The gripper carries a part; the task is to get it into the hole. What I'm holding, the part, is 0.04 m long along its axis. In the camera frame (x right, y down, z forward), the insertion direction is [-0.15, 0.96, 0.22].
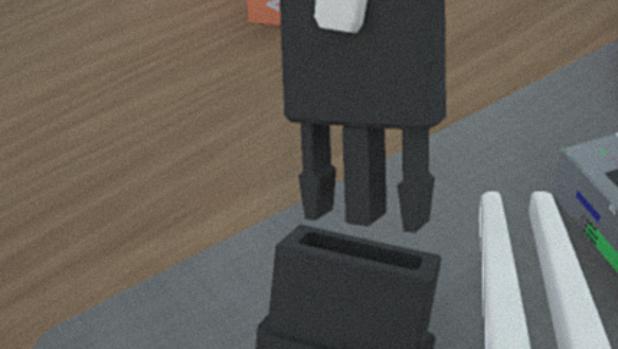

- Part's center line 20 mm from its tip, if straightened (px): (383, 108)
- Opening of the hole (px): (360, 250)
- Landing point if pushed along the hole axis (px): (358, 273)
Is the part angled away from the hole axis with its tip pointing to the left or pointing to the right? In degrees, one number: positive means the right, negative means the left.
10
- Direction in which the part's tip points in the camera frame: [0.02, 0.98, 0.22]
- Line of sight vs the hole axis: 69°
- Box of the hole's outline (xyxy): [295, 230, 424, 270]
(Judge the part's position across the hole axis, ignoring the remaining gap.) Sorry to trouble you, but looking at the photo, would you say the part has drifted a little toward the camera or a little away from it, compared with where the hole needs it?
toward
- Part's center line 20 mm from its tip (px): (363, 107)
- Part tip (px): (366, 219)
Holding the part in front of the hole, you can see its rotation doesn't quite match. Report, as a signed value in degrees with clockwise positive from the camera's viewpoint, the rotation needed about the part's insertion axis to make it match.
-10 degrees
